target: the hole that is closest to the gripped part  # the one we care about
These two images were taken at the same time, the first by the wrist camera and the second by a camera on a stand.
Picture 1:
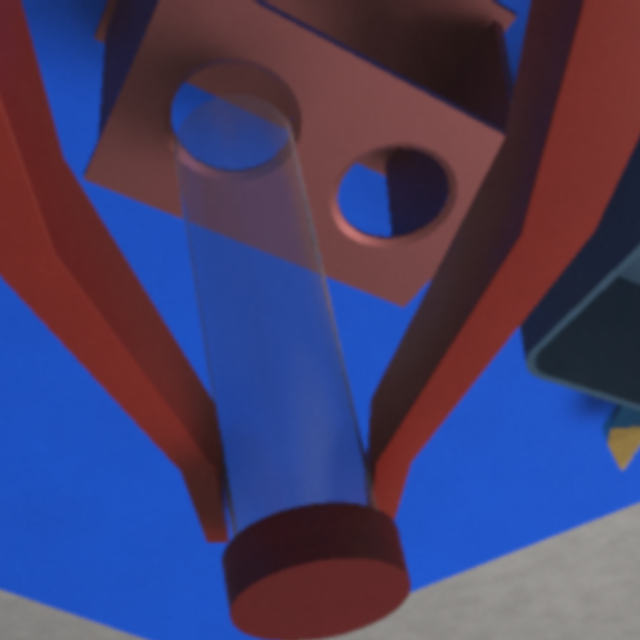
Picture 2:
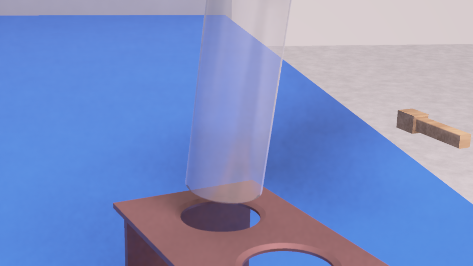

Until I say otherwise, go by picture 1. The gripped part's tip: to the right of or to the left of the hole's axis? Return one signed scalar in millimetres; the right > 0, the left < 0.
0.2
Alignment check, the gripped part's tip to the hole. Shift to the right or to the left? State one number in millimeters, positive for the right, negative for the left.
-0.2
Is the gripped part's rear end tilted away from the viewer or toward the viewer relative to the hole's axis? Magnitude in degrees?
0°
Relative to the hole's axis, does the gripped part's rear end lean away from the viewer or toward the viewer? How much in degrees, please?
0°
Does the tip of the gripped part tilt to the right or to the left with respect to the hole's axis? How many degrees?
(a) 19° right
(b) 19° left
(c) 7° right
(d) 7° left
d
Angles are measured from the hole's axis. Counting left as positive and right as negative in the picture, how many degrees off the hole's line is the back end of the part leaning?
-7°
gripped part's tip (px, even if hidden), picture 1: (233, 146)
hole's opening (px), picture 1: (232, 124)
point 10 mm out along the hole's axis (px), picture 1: (232, 154)
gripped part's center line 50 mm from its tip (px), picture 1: (265, 312)
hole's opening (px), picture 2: (220, 213)
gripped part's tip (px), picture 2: (223, 188)
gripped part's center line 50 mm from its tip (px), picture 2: (241, 53)
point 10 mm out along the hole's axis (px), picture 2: (220, 187)
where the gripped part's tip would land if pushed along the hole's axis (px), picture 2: (223, 212)
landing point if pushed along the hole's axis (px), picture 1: (233, 118)
